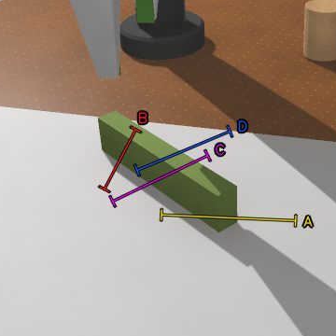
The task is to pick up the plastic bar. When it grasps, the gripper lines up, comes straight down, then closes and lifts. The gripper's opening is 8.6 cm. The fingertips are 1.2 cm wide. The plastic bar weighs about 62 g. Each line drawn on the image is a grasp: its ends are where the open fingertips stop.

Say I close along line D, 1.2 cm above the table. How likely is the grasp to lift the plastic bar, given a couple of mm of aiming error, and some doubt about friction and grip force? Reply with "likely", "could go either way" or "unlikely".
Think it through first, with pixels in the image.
Open fingertips: [137, 170] and [229, 131]
Way in: clear.
The fingers overlap it by 1.7 cm from their tips.
Width at the pads: 1.9 cm
Once gripped, the pads press on it head-on.
Weight: about 62 g
Center of mass: [162, 166], 1.1 cm horizontally from the middle of where it's gripped
The pads can hold that.
Answer: likely
